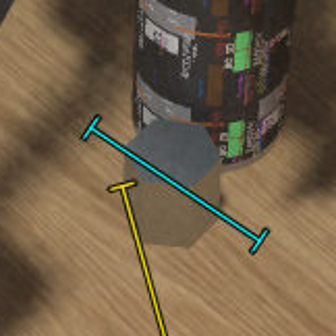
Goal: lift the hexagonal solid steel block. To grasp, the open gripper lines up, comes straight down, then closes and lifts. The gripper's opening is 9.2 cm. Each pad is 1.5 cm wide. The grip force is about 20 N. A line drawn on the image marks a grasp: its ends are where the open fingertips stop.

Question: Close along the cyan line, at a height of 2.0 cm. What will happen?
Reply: It's held firmly, and lifts cleanly.
